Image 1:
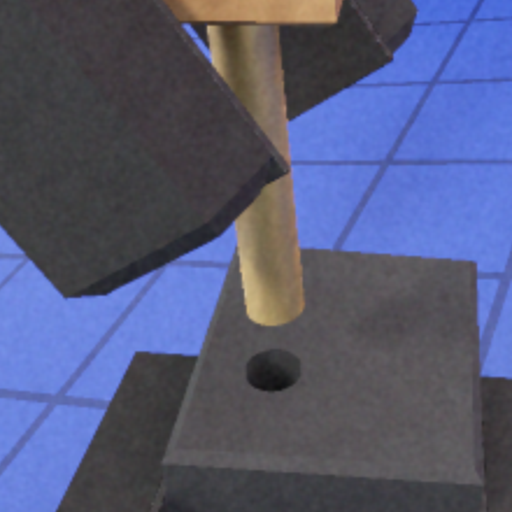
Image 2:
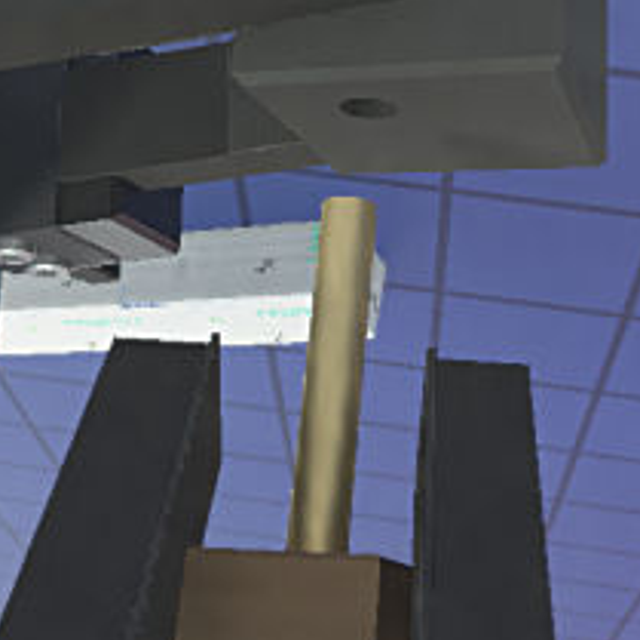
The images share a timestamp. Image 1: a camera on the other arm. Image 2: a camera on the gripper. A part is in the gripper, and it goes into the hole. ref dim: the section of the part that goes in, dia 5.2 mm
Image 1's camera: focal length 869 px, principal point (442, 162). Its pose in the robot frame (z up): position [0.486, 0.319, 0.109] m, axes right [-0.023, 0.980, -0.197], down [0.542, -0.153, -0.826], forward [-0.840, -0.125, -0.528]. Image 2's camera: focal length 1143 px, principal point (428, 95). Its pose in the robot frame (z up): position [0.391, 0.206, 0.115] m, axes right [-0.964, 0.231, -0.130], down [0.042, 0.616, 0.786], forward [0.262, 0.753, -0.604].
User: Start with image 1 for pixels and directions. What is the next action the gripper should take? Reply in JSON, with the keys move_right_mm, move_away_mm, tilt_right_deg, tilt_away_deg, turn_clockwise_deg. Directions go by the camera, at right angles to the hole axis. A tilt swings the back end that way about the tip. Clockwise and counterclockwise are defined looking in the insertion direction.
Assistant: {"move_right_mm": -0.3, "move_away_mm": 1.2, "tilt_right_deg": 4, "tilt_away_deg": -2, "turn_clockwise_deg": 0}
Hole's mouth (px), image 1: (273, 369)
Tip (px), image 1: (275, 306)
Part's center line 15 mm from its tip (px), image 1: (259, 167)
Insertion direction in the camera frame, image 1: [-0.09, 0.84, 0.54]
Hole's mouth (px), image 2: (367, 108)
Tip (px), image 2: (350, 206)
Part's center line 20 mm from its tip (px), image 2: (329, 425)
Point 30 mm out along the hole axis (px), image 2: (340, 433)
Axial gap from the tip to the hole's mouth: 9.5 mm
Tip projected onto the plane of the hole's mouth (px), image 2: (358, 111)
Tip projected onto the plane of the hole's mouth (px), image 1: (277, 379)
